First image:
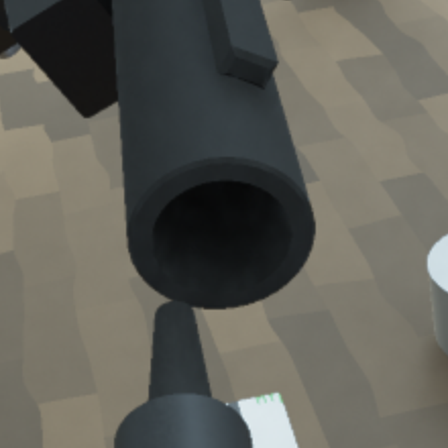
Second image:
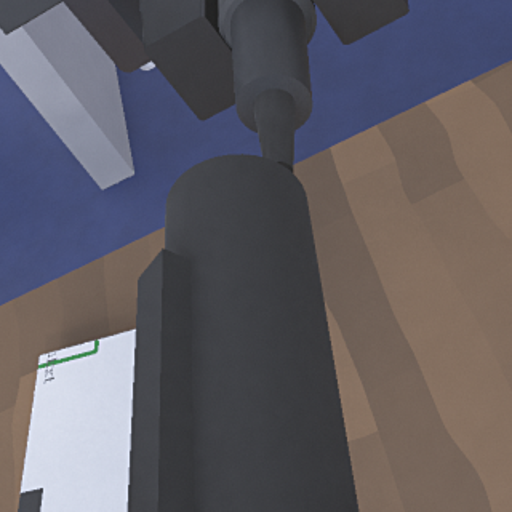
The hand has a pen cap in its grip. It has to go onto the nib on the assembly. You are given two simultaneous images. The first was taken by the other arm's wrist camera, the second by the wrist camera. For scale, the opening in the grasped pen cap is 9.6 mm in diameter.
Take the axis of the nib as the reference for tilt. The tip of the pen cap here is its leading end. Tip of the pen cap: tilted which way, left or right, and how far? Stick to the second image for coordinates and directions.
2.1° to the left

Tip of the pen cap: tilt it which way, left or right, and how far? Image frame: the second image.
2.1° to the right

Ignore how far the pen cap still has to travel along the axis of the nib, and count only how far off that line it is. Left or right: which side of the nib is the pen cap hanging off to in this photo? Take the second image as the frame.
left

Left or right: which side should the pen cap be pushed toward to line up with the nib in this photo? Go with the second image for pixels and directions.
right

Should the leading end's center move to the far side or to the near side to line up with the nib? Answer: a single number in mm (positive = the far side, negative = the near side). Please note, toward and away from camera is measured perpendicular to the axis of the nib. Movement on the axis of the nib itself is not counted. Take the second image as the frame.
0.3

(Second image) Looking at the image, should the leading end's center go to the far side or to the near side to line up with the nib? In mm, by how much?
far side, 0.3 mm

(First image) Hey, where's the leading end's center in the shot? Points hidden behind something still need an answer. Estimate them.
(221, 238)

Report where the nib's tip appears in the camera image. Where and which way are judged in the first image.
(174, 316)

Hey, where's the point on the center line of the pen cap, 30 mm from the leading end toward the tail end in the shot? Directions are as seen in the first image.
(185, 30)

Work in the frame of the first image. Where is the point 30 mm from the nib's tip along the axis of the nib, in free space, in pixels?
(159, 75)

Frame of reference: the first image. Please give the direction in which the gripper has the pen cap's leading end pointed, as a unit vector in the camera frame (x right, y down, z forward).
[0.03, 0.44, -0.90]

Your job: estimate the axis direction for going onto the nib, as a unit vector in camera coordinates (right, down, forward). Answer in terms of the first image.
[0.00, 0.46, -0.89]

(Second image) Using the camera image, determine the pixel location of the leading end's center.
(236, 207)

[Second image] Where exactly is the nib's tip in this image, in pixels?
(279, 172)

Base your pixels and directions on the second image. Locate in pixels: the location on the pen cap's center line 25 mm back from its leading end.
(254, 457)

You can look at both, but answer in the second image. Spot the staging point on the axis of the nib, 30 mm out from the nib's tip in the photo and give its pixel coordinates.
(302, 460)

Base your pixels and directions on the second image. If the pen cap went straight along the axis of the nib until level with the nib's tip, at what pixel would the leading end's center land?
(235, 171)

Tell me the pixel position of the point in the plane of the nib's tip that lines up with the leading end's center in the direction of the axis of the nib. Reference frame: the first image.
(227, 287)

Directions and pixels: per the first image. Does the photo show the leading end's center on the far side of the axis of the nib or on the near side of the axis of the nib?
near side

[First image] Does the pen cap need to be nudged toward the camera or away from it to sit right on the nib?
Away from it

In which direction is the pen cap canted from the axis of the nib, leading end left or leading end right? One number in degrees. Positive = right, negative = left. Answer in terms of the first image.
1.8

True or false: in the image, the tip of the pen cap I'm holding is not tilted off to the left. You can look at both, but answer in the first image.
True

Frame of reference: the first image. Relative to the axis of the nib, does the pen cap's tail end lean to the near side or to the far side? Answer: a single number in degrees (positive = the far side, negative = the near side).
1.1

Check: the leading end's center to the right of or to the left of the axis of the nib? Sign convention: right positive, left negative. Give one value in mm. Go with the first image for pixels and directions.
3.6

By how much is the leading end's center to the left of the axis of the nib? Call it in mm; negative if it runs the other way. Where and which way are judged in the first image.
-3.6
